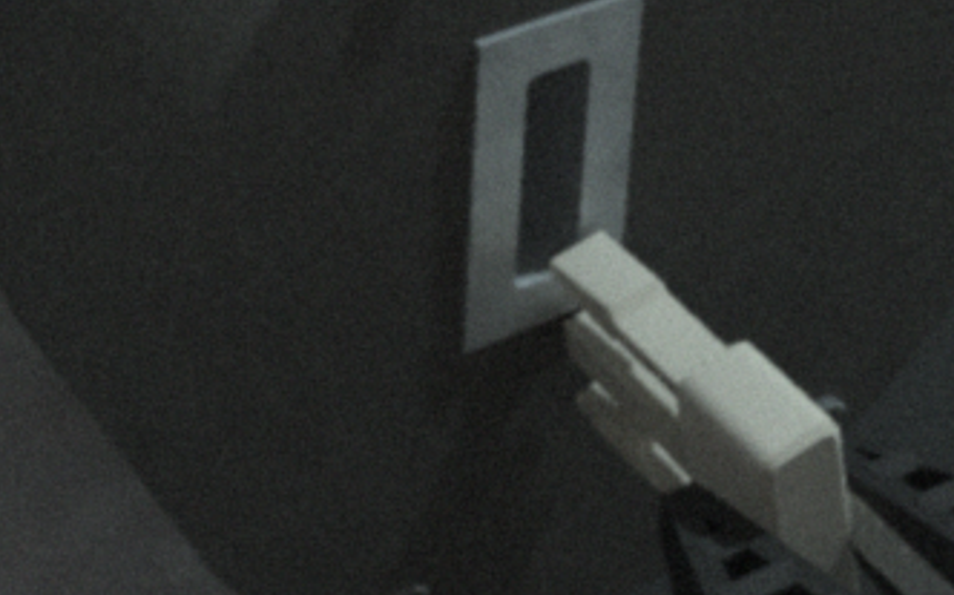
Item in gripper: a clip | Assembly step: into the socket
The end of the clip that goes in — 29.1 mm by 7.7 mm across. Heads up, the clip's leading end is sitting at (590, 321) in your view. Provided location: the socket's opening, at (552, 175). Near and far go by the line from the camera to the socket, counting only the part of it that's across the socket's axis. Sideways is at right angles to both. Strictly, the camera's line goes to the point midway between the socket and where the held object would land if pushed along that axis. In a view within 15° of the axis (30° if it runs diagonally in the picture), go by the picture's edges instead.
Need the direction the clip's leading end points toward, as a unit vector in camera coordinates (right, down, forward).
[-0.54, -0.45, 0.71]
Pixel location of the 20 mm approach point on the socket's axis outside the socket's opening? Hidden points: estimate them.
(655, 271)
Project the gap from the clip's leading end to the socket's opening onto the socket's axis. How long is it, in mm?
1.0 mm
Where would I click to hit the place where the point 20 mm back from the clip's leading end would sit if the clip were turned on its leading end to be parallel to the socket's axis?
(690, 420)
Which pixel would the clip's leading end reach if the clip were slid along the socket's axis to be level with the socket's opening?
(585, 317)
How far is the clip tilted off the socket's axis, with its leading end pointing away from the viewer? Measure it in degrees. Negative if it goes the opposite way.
0.0
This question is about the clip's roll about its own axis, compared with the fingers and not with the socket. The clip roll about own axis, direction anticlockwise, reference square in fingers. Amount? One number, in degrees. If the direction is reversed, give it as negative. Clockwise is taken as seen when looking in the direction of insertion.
+13.6
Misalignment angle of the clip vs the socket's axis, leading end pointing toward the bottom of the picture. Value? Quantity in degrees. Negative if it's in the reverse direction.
0.0
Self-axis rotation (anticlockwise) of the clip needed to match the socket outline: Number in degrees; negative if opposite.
-13.6
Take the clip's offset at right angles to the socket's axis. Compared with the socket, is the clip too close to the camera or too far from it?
Too far
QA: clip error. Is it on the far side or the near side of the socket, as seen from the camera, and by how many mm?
Far side, 22.6 mm
